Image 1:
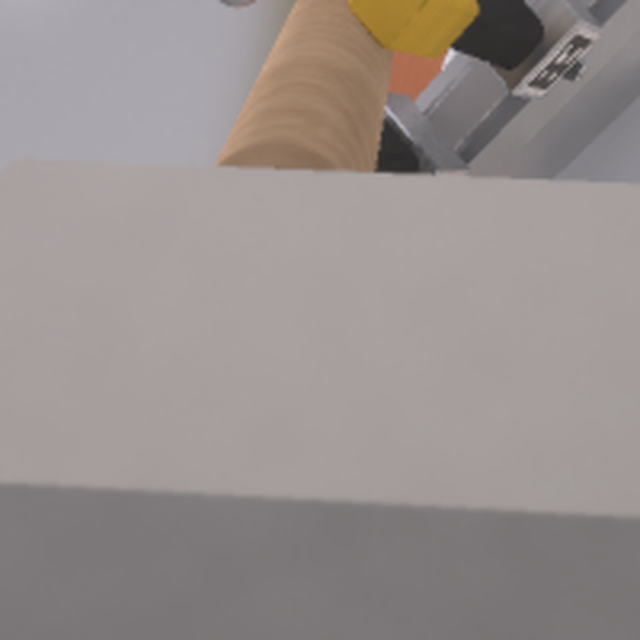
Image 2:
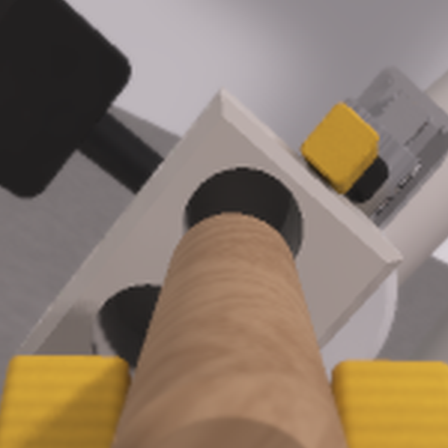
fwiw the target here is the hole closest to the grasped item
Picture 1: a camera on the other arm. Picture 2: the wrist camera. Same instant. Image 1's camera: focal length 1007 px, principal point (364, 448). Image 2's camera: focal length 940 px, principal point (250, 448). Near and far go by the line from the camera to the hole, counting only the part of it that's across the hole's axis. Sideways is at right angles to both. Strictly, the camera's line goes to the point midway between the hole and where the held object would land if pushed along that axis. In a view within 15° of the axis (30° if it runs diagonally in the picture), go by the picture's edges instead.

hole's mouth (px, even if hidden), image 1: (210, 330)
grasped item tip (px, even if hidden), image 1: (278, 232)
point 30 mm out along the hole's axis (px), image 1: (260, 196)
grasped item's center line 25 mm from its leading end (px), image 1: (306, 146)
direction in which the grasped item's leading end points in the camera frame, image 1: [-0.07, 0.60, -0.79]
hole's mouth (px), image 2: (242, 230)
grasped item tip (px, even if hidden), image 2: (232, 275)
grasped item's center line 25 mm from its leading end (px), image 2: (231, 321)
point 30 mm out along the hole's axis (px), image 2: (246, 269)
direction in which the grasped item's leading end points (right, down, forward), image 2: [-0.02, -0.38, 0.92]
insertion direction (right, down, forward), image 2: [-0.02, -0.38, 0.92]
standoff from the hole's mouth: 22 mm
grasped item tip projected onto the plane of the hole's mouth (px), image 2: (231, 247)
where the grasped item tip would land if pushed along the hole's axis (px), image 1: (246, 336)
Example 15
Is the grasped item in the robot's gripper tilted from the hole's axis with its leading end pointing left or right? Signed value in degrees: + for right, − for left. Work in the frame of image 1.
0
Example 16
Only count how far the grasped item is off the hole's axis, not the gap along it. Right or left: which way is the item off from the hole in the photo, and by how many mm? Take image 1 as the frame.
Right, 3 mm
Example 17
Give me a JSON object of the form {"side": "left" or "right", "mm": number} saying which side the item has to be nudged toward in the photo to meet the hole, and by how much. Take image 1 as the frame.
{"side": "left", "mm": 3}
